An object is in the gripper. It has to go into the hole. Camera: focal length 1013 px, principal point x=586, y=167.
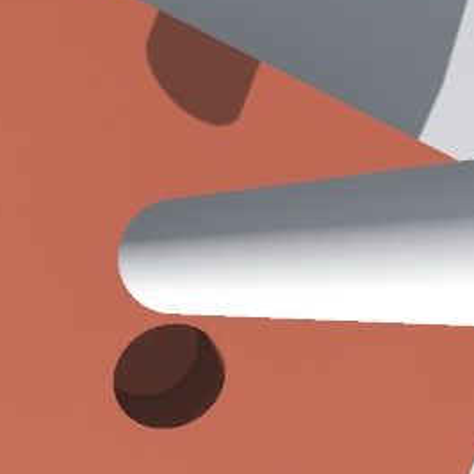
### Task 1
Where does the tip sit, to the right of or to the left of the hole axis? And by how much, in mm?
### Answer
Left, 1.0 mm
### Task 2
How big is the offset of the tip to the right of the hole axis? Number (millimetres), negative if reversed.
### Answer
-1.0
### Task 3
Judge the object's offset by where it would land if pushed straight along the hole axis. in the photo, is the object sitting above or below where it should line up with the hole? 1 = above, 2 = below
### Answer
1
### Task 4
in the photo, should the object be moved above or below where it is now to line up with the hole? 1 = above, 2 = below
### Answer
2
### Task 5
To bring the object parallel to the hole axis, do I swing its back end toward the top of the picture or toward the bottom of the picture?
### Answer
Down
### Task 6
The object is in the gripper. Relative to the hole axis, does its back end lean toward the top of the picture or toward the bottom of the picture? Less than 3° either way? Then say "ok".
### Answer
Up
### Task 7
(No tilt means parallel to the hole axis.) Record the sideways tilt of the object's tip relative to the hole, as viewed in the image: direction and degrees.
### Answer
Left, 16°
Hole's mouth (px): x=170, y=376
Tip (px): x=176, y=255
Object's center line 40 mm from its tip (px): x=437, y=243
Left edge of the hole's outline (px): x=113, y=383
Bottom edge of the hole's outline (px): x=171, y=428
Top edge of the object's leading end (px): x=172, y=198
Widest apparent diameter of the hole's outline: 116 px
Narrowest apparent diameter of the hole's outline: 101 px
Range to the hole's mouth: 11.9 cm
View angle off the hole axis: 16°
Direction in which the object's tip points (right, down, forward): [-0.73, 0.08, 0.68]
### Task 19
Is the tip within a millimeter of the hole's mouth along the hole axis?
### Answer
No
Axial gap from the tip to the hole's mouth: 11.2 mm
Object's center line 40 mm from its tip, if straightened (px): x=285, y=325
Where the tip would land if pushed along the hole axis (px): x=158, y=244
